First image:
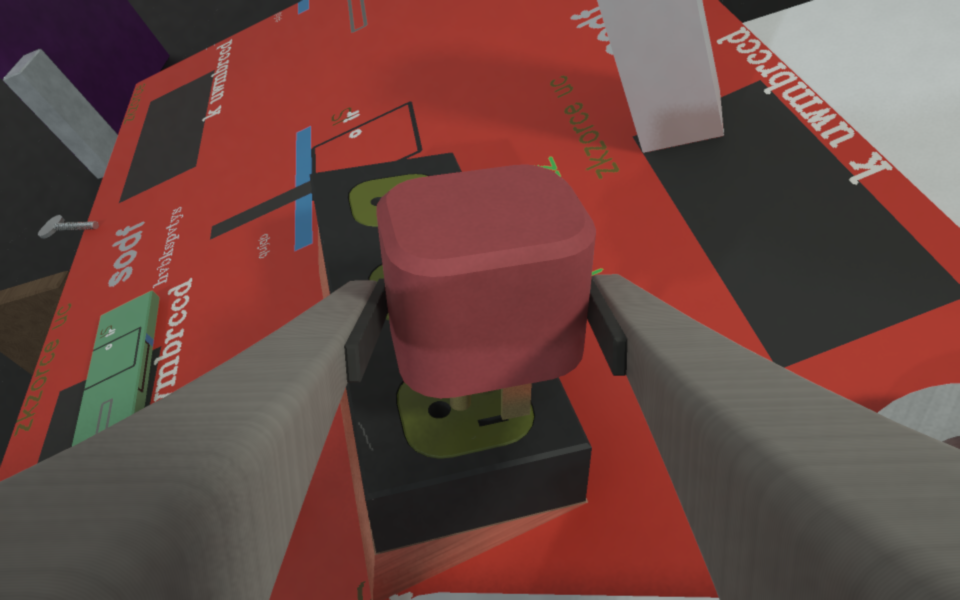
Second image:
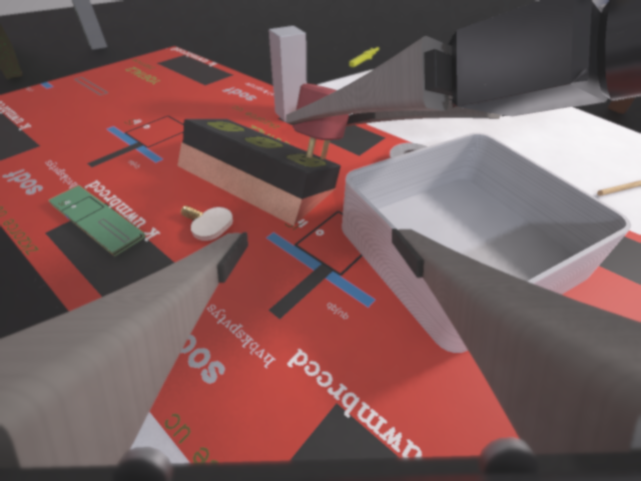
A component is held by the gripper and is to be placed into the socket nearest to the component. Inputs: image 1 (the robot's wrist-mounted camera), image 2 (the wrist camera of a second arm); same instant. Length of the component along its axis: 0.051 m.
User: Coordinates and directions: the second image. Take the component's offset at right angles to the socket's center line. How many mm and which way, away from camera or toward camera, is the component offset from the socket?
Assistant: 2.6 mm away from the camera.

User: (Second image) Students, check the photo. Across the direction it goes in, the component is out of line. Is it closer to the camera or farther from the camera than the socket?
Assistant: Farther

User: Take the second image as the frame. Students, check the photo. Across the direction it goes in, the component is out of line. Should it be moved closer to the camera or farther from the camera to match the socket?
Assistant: Closer

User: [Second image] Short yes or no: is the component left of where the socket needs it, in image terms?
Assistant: No

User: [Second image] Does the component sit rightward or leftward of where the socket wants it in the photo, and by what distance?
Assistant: Rightward, 4.4 mm
